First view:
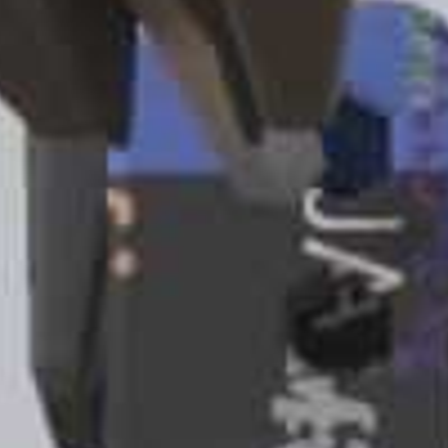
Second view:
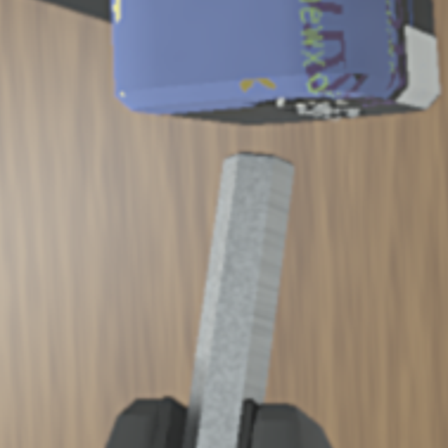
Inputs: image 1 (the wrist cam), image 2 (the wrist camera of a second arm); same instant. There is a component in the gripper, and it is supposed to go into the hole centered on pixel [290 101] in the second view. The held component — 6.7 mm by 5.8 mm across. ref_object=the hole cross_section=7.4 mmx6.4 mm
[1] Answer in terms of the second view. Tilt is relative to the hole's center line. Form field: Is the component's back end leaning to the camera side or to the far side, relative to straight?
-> The back end leans 10° to the camera side.

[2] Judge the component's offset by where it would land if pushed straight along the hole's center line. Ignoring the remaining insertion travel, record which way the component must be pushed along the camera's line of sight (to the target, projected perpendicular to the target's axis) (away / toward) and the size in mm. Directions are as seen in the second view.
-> Toward, 2.8 mm

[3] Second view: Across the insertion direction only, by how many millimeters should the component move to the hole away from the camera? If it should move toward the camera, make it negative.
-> -2.8 mm

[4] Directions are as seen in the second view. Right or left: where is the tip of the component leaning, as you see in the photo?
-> right

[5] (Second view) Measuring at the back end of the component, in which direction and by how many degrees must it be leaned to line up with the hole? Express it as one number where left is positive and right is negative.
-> -10°

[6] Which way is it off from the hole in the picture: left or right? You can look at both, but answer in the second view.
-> Left

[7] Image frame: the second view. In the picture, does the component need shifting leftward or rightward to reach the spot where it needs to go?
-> It needs shifting rightward.

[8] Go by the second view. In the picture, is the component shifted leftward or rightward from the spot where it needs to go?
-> It's shifted leftward.
